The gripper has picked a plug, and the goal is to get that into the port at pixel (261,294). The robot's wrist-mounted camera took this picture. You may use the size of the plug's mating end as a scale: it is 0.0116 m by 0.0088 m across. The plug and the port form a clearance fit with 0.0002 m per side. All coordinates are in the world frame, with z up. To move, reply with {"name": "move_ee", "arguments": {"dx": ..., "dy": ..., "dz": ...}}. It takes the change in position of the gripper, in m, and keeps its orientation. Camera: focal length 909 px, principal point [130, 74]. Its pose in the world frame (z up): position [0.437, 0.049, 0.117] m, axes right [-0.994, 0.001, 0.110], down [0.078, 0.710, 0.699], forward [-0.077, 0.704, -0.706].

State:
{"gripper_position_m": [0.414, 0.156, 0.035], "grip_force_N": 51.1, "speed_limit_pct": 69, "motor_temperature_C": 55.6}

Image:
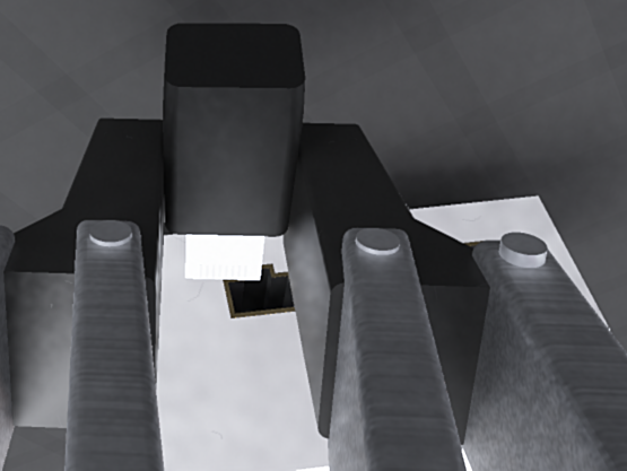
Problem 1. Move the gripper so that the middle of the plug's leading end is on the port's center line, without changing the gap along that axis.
{"name": "move_ee", "arguments": {"dx": -0.011, "dy": 0.000, "dz": -0.011}}

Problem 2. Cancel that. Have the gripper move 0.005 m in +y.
{"name": "move_ee", "arguments": {"dx": 0.000, "dy": 0.005, "dz": 0.000}}
